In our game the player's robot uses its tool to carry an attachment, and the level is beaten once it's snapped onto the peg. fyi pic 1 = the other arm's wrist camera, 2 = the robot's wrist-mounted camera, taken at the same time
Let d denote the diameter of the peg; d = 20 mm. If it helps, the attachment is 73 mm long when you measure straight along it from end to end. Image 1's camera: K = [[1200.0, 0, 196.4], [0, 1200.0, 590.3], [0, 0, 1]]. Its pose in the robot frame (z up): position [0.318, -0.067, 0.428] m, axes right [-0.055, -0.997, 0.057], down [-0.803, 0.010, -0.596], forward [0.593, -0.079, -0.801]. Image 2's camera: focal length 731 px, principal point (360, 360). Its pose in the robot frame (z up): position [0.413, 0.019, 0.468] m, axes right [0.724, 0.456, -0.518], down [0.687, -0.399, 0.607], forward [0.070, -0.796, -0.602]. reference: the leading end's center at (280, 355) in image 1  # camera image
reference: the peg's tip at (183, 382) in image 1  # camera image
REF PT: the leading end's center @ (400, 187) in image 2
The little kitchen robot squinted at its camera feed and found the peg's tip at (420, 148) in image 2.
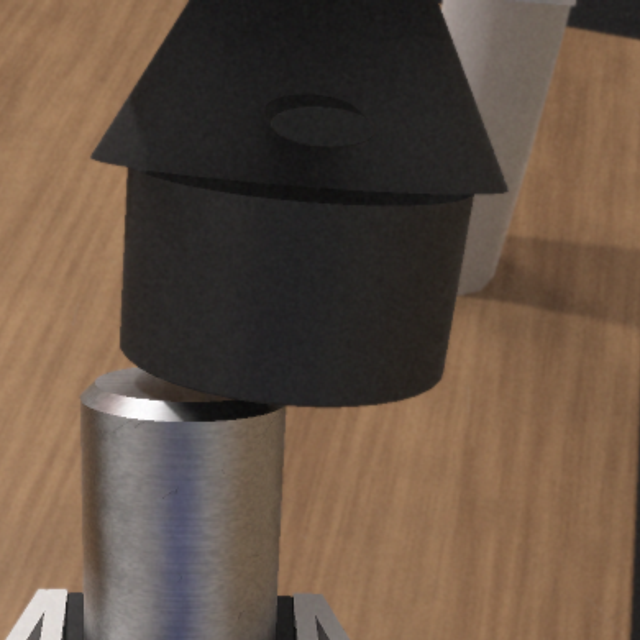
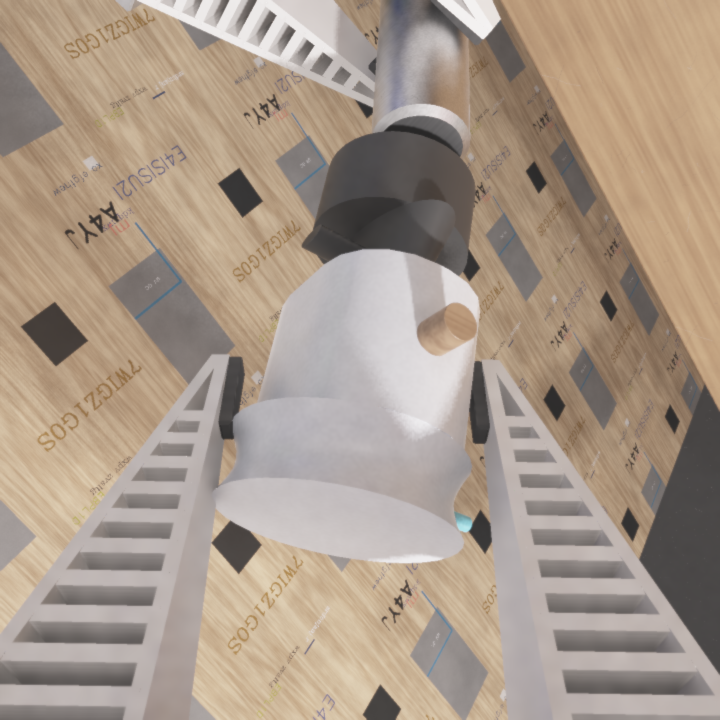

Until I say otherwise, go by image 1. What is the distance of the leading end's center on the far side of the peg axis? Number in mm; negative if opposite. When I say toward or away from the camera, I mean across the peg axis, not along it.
2.1

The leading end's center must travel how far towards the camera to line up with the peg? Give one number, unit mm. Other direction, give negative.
2.1

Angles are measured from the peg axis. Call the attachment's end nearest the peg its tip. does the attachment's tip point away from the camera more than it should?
yes

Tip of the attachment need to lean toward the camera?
Yes

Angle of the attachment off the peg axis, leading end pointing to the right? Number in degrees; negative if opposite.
-3

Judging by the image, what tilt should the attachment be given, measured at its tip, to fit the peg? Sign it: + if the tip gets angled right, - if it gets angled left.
3°

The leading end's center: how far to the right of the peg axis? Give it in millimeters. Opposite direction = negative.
9.3

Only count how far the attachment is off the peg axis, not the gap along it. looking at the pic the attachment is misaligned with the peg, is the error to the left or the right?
to the right
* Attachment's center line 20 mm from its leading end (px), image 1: (304, 137)
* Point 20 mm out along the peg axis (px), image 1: (187, 162)
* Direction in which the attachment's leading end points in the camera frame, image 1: [-0.07, 0.89, 0.46]
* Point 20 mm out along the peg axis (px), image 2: (418, 226)
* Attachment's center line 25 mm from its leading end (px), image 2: (382, 283)
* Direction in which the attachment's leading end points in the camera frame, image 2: [0.17, -0.86, 0.47]
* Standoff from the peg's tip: 2.4 mm
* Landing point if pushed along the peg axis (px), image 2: (401, 178)
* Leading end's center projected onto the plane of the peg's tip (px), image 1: (279, 380)
